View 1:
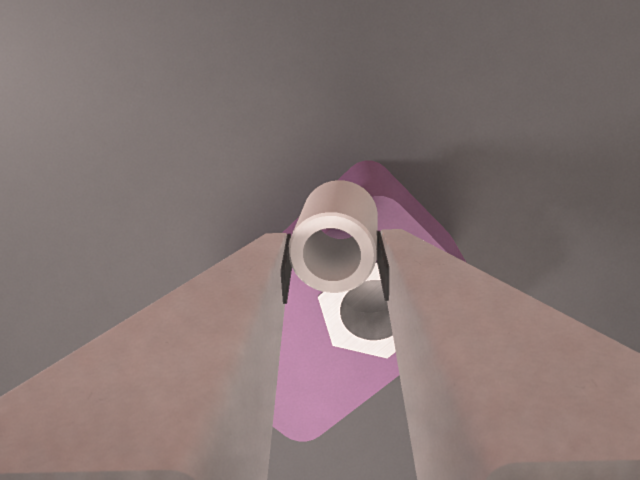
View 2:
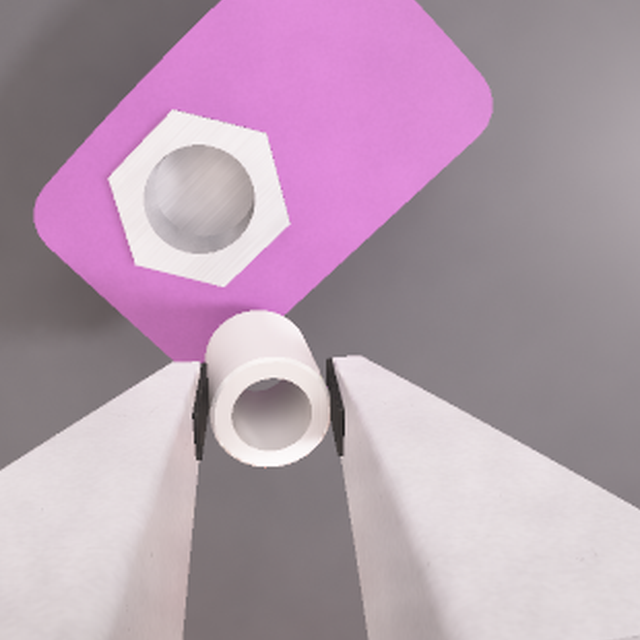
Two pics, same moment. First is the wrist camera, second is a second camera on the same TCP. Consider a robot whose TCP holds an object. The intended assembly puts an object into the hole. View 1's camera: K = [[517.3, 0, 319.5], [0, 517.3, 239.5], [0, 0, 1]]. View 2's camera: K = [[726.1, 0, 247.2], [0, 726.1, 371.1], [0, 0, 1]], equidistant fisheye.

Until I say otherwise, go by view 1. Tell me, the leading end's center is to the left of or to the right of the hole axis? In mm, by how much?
left, 6.6 mm
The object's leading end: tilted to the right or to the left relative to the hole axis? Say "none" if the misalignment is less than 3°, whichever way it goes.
right
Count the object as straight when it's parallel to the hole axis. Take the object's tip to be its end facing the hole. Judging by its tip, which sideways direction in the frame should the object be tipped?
Left
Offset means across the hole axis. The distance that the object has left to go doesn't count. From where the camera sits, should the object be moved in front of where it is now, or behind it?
behind
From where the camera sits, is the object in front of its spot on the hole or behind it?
in front
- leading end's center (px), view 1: (340, 216)
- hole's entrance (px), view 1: (374, 310)
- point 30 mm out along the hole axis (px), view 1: (384, 370)
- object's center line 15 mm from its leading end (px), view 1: (335, 236)
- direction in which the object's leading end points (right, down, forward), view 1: [0.11, -0.39, 0.91]
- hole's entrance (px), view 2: (198, 200)
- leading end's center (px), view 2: (256, 359)
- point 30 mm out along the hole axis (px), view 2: (184, 231)
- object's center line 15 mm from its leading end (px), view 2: (265, 389)
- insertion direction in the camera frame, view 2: [0.01, -0.39, 0.92]
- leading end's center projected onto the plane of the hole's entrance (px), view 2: (256, 354)
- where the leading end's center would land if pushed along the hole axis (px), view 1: (339, 213)
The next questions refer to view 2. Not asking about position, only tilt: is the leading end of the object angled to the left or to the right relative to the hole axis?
left
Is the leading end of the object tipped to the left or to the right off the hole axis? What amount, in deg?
left, 6°
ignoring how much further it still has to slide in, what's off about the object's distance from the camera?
it's too far
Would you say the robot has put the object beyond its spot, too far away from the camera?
Yes
